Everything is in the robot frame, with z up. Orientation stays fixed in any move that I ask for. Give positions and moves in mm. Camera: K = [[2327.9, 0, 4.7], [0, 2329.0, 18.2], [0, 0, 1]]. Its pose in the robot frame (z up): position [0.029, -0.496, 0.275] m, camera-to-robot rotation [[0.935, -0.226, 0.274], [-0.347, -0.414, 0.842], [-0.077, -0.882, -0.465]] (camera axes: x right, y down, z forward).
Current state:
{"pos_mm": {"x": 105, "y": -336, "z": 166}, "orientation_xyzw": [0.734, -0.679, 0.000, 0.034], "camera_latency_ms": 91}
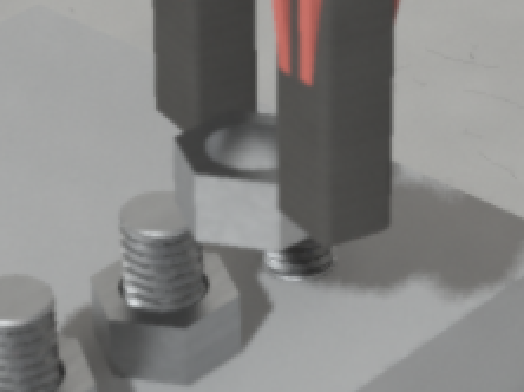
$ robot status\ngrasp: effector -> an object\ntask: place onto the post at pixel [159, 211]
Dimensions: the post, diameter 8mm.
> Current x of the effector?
105 mm
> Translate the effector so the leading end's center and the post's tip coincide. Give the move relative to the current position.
{"x": -4, "y": 12, "z": -6}
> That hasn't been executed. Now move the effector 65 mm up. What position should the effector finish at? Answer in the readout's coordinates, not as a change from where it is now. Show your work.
Now at {"x": 105, "y": -336, "z": 166}
Move by {"x": 0, "y": 0, "z": 65}
x: 105 + 0 = 105
y: -336 + 0 = -336
z: 166 + 65 = 231
Answer: {"x": 105, "y": -336, "z": 231}
